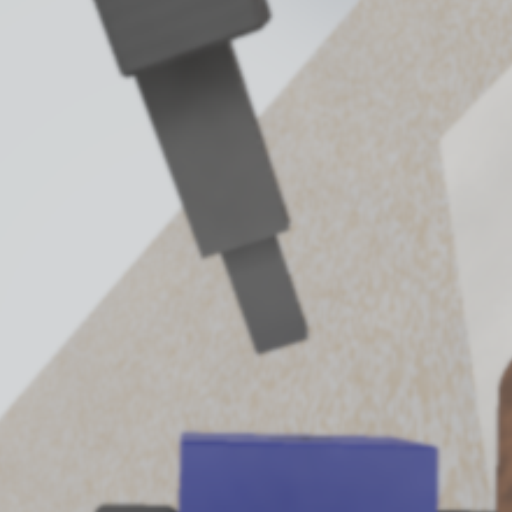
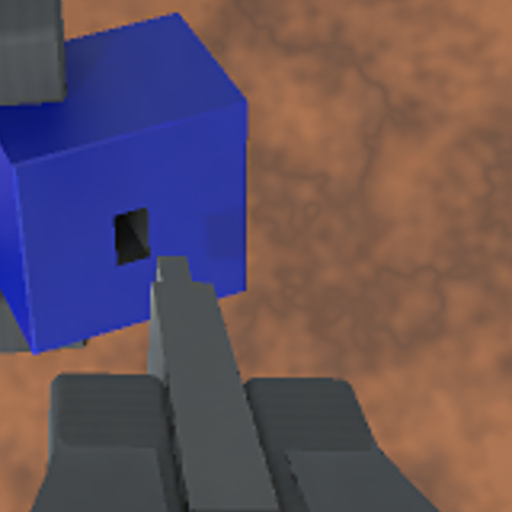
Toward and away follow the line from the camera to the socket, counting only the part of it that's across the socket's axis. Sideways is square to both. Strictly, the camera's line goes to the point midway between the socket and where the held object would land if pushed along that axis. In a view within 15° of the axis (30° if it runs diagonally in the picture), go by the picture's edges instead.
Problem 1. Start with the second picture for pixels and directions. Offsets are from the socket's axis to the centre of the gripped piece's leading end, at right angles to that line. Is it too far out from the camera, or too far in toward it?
Too far in toward the camera, 1.8 mm.
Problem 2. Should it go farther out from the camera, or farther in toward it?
Farther out from the camera, 1.8 mm.
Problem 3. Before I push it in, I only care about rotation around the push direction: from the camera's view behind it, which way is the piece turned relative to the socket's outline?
Clockwise
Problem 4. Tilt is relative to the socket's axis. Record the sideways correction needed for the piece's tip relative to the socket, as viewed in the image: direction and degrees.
Left, 7°
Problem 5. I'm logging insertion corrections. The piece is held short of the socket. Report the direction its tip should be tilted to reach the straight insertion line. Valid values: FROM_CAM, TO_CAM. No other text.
TO_CAM
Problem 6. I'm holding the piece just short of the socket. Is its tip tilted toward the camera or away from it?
Away from the camera.
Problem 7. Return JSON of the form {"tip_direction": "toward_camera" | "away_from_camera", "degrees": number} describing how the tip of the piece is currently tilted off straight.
{"tip_direction": "away_from_camera", "degrees": 26}
